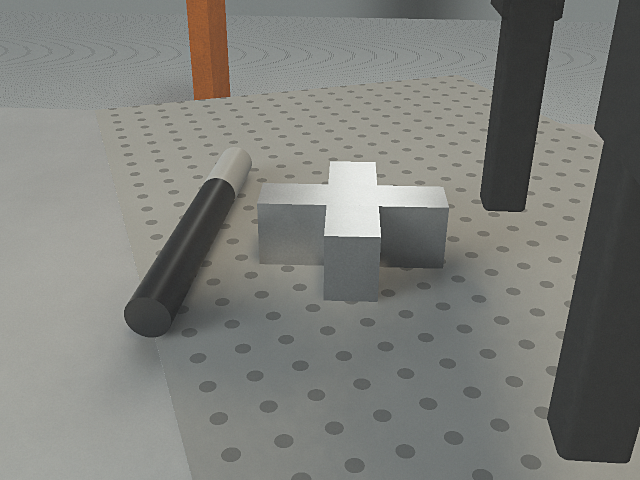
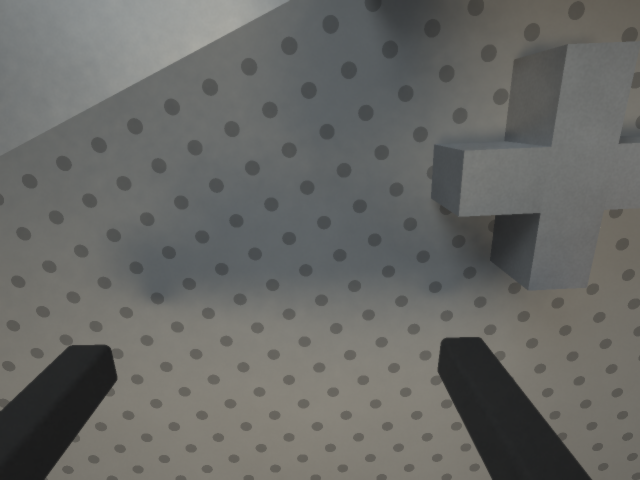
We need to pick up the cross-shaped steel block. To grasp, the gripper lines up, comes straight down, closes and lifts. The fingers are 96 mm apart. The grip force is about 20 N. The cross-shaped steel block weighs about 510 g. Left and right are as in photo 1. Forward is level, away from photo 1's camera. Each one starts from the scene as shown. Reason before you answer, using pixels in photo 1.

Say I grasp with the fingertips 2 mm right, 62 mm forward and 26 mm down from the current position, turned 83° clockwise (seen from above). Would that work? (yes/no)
Open fingertips: (347, 261) and (612, 258)
Their height above the table: 15 mm
Way in: a finger hits the cross-shaped steel block at (342, 227).
Answer: no

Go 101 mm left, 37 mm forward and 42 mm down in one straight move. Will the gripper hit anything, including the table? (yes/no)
Path of the gripper's tip: (532, 291) to (186, 337)
Height above the table: 41 mm to -1 mm
After 40 mm, a finger hits the cross-shaped steel block at (375, 218).
Answer: yes

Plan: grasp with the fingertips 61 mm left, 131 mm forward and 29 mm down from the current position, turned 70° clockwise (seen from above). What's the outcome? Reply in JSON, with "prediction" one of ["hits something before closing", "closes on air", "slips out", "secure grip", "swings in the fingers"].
Open fingertips: (202, 201) and (409, 179)
Their height above the table: 12 mm
Way in: a finger hits the marker at (200, 199).
Answer: {"prediction": "hits something before closing"}
